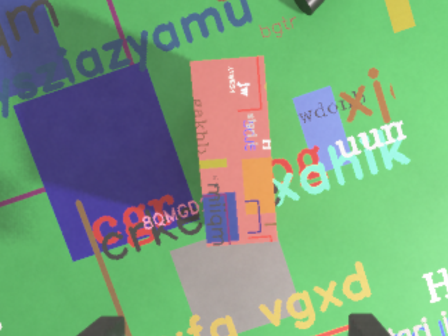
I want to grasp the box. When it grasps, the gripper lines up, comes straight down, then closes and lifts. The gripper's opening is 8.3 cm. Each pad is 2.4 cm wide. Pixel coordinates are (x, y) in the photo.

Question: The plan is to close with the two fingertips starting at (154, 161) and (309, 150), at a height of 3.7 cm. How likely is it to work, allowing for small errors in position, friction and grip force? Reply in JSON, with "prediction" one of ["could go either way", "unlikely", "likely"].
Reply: {"prediction": "likely"}
